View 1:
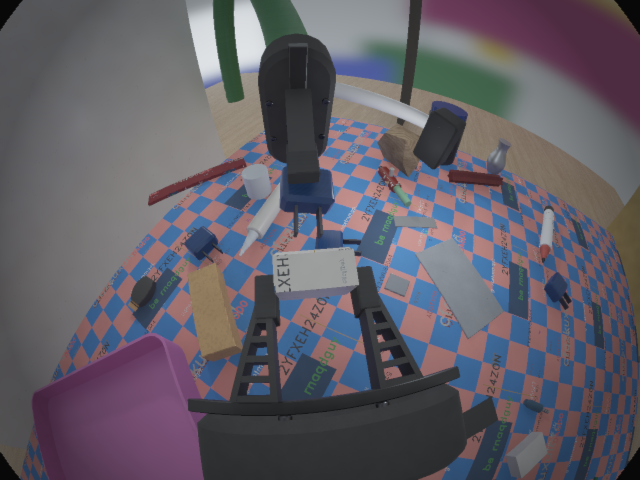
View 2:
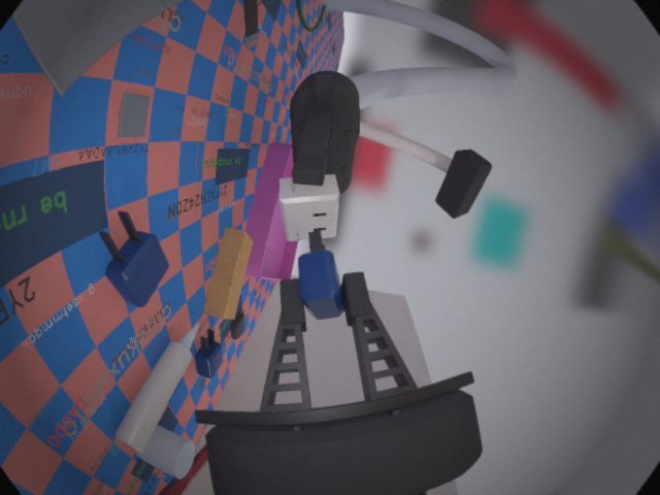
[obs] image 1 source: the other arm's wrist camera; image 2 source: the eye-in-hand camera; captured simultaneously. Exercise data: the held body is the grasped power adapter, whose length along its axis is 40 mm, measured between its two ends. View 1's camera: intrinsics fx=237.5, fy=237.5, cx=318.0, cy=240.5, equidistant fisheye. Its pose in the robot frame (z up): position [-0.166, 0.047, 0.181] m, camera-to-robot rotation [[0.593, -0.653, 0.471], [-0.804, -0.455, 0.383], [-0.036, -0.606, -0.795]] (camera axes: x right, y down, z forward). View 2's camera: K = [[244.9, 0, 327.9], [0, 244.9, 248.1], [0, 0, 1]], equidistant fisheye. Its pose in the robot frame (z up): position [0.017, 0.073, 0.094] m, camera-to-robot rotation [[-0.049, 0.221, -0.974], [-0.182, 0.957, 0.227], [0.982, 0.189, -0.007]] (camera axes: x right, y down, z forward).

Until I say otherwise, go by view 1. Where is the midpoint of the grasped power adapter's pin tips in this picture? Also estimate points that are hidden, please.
[308, 235]
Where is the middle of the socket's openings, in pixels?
[310, 255]
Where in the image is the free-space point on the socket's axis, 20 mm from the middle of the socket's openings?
[307, 218]
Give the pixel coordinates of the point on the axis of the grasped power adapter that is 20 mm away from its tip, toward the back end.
[306, 202]
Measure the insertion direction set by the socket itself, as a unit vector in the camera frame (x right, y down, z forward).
[0.10, 0.93, -0.35]
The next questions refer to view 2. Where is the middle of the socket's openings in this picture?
[319, 222]
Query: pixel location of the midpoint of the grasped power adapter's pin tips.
[317, 238]
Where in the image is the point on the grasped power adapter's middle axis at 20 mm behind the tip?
[320, 271]
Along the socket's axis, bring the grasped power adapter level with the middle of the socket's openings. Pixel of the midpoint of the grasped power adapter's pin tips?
[314, 222]
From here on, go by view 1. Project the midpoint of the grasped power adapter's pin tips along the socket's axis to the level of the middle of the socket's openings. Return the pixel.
[310, 257]
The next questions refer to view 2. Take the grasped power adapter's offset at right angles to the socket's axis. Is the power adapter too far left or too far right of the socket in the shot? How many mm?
Left, 3 mm
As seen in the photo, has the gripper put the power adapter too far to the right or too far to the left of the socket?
It has put it too far to the left.
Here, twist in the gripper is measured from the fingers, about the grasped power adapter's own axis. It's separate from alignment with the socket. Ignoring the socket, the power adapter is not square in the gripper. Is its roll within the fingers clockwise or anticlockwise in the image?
Anticlockwise
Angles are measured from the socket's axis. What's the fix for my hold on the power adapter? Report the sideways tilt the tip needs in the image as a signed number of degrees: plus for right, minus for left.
-1.6°
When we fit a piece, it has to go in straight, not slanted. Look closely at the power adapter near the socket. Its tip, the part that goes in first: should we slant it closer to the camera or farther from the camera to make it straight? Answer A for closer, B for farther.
A
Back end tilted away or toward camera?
toward
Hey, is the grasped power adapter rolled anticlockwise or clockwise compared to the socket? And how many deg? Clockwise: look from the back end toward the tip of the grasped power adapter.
11.0 degrees anticlockwise
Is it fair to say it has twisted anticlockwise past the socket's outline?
Yes
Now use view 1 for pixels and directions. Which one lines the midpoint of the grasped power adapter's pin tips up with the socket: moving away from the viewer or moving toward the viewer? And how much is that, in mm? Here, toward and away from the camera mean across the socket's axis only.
3 mm toward
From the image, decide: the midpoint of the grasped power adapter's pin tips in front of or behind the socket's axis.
Behind
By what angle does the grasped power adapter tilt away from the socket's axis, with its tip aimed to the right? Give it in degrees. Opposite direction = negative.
-2.4
